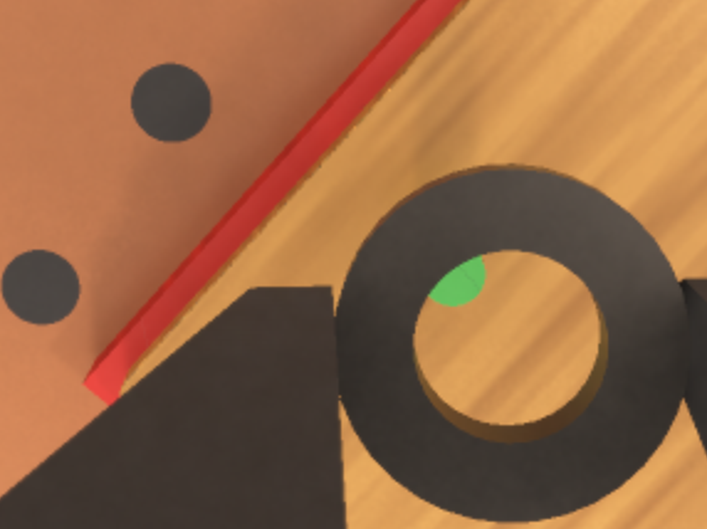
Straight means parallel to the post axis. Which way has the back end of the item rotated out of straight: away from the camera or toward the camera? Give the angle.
Toward the camera, 8°
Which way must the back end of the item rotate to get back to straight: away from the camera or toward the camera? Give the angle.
Away from the camera, 8°
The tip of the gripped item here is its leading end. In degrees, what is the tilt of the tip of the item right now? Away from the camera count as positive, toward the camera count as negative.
+8°
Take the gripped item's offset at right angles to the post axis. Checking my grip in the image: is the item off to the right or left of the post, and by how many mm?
Right, 3.6 mm
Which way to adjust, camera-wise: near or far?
Far.
